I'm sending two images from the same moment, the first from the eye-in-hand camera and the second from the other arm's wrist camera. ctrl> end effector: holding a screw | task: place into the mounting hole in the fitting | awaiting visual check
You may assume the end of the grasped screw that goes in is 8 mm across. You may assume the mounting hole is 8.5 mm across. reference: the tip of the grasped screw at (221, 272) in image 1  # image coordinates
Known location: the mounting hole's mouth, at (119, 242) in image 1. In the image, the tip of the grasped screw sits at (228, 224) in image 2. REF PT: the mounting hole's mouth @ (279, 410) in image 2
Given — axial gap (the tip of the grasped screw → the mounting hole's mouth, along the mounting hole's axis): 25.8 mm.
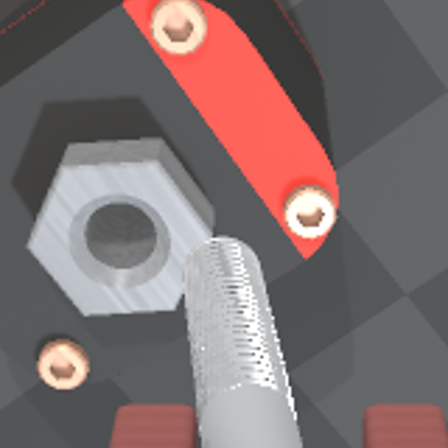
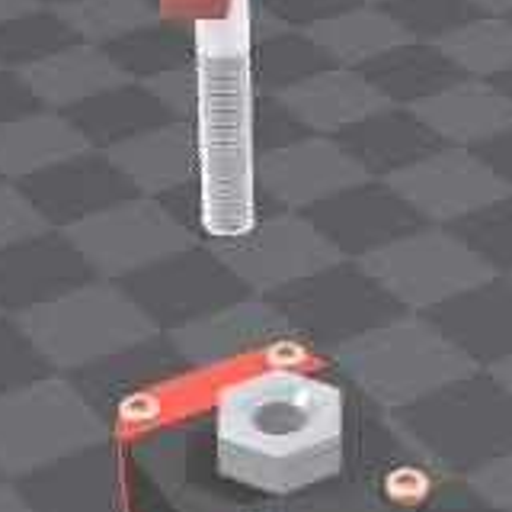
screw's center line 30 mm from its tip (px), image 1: (249, 430)
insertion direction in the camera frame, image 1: [-0.01, -0.52, 0.86]
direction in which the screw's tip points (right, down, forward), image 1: [-0.11, -0.51, 0.85]
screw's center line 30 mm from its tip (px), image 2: (222, 40)
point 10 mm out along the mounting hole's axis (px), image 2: (277, 358)
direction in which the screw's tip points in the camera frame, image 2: [0.00, 0.85, 0.52]
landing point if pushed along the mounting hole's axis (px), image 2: (234, 359)
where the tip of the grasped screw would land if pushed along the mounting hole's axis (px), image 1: (226, 175)

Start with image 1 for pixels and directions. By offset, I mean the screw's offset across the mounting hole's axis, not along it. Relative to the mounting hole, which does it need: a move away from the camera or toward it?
away

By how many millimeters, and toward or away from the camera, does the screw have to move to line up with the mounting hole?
10.1 mm away from the camera.

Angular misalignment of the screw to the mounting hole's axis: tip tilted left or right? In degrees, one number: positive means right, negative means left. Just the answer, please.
-5
